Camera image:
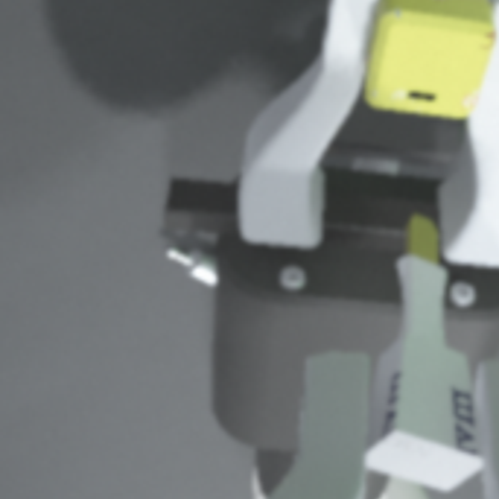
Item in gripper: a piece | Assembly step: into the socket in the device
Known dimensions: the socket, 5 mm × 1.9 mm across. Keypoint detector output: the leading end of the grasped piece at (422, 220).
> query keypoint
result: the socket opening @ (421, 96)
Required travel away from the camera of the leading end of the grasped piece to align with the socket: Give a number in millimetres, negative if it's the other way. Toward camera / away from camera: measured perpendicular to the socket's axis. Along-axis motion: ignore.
2
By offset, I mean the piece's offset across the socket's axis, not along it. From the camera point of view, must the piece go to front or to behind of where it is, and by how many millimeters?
To behind, 2 mm
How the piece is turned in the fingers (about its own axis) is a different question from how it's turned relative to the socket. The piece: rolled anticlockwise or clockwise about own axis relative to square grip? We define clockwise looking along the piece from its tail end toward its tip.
Clockwise
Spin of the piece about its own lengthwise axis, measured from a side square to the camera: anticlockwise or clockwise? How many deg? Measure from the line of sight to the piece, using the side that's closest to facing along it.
Hard to tell from this view: somewhere between 45° clockwise and 12° clockwise. A closer look or another angle would help.
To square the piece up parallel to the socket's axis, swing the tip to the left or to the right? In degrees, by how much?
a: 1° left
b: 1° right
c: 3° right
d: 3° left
d
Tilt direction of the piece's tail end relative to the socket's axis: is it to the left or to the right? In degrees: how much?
Left, 3°
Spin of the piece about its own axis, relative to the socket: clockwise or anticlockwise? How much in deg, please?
Hard to tell from this view: probably between 27° clockwise and 6° anticlockwise. A closer look or another angle would help.
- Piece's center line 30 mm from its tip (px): (422, 403)
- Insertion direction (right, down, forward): [-0.05, -0.79, 0.60]
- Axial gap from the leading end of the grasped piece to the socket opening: 31 mm
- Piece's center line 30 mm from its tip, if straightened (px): (433, 400)
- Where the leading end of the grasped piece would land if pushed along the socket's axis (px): (414, 86)
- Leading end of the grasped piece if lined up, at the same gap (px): (430, 230)
